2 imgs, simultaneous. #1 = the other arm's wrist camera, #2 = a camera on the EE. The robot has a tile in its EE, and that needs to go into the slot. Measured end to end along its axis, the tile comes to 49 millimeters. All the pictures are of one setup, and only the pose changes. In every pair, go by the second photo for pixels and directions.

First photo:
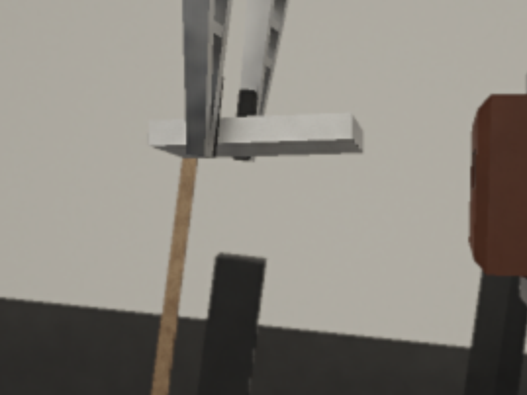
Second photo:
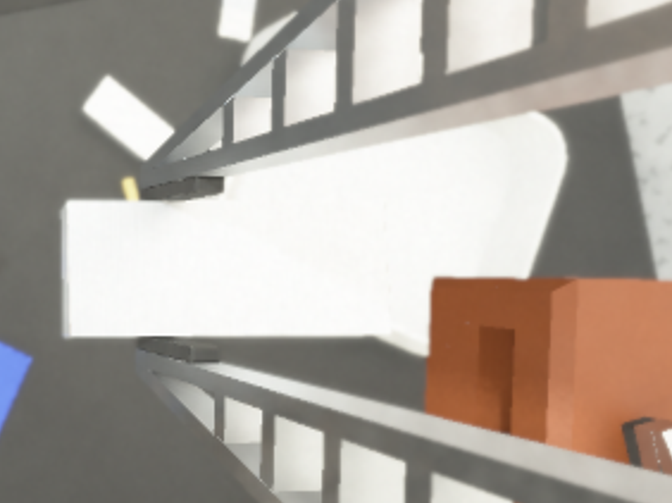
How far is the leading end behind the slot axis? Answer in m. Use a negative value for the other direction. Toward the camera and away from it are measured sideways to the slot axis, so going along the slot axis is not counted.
-0.0104

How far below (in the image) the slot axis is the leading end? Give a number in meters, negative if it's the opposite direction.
-0.0199

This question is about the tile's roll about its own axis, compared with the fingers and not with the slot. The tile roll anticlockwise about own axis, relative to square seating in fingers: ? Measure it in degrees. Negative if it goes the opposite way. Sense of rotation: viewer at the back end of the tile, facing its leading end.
6
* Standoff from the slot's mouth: 0.0271 m

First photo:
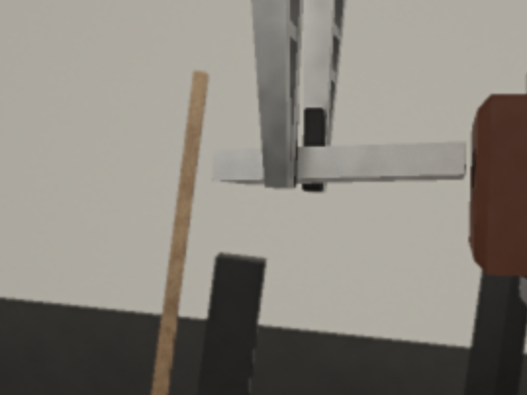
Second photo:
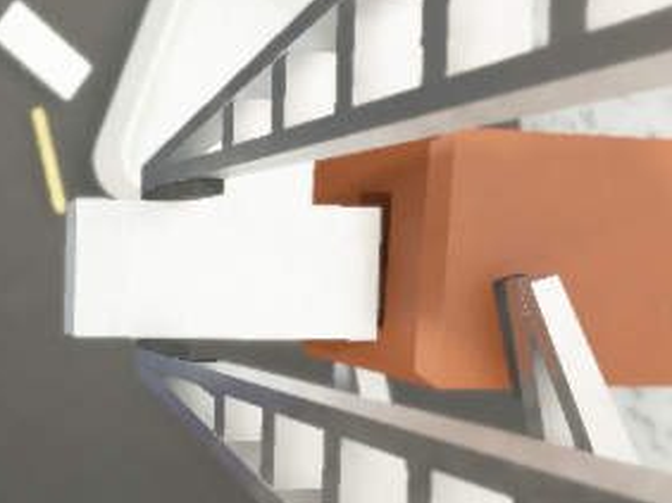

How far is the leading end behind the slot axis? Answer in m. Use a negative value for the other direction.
-0.0014

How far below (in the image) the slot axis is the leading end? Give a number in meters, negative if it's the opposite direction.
0.0023

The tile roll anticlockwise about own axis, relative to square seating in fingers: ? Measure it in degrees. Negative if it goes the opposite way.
0
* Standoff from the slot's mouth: 0.0018 m

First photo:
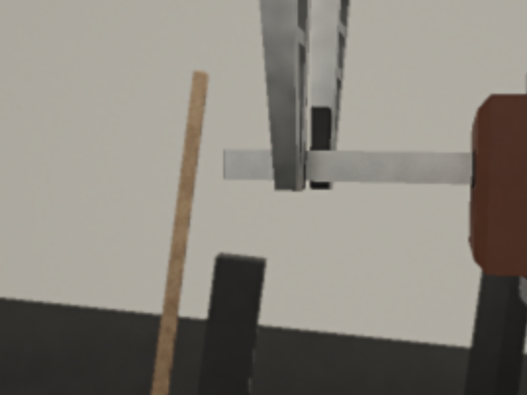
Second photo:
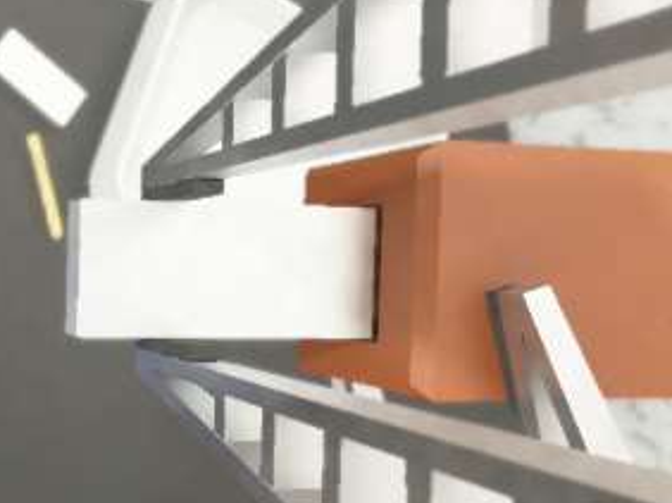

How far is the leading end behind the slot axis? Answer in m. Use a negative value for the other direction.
0.0000

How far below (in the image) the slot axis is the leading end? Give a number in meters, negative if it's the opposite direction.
0.0000

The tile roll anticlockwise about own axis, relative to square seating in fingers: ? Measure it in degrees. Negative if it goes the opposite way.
0
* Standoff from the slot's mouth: 0.0004 m
